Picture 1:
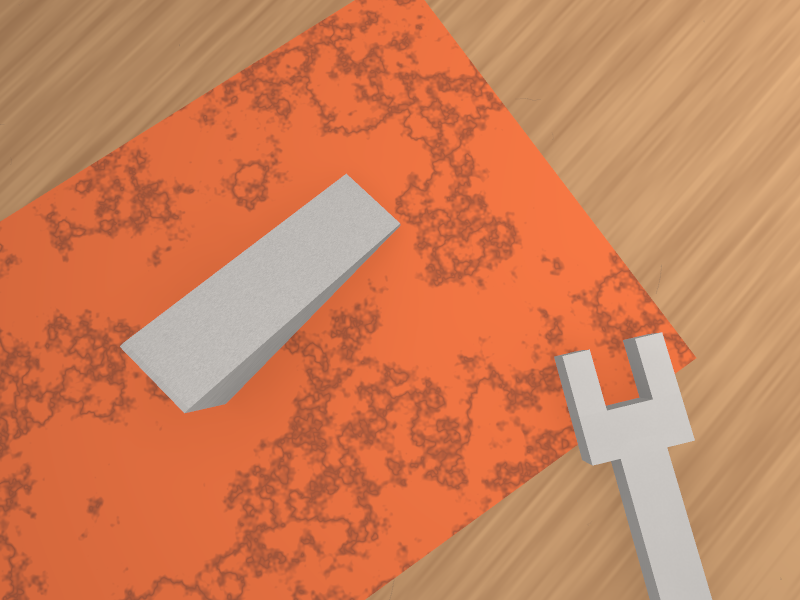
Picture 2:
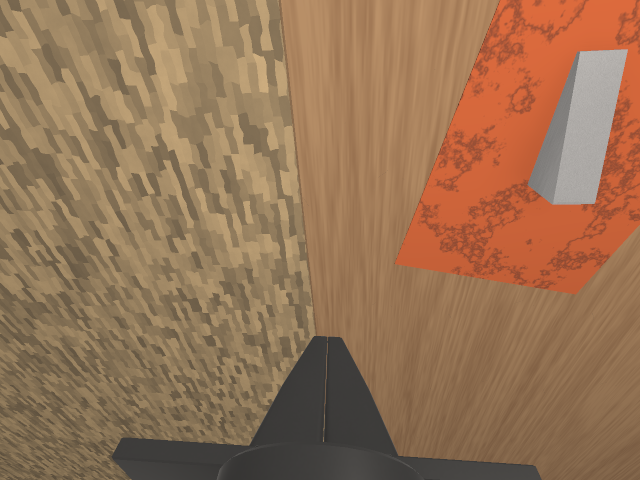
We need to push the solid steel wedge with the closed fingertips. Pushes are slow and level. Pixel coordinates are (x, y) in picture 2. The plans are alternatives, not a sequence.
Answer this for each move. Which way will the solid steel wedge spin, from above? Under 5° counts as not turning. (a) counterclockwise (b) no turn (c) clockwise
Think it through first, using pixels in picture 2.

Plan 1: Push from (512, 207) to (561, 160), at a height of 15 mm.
Center of mass: (572, 148)
The line of the push goes through the center of mass.
The fingertip meets that side 60° from head-on, so it slides along it, and the force ends up right of the center of mass.
That turns it counterclockwise.
Answer: a

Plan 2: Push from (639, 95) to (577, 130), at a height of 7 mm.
Center of mass: (572, 148)
Looking along the push, its line passes 9 mm right of the center of mass.
Pushing on the right turns it counterclockwise.
Answer: a

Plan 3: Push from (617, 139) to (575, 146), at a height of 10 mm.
Center of mass: (572, 148)
The line of the push goes through the center of mass.
That leaves almost no lever to turn it.
Answer: b

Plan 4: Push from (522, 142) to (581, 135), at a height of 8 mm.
Center of mass: (572, 148)
Looking along the push, its line passes 8 mm left of the center of mass.
Pushing on the left turns it clockwise.
Answer: c

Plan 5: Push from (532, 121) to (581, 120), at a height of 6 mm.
Center of mass: (572, 148)
Looking along the push, its line passes 20 mm left of the center of mass.
Pushing on the left turns it clockwise.
Answer: c

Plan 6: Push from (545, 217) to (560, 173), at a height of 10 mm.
Center of mass: (572, 148)
The line of the push goes through the center of mass.
That leaves almost no lever to turn it.
Answer: b
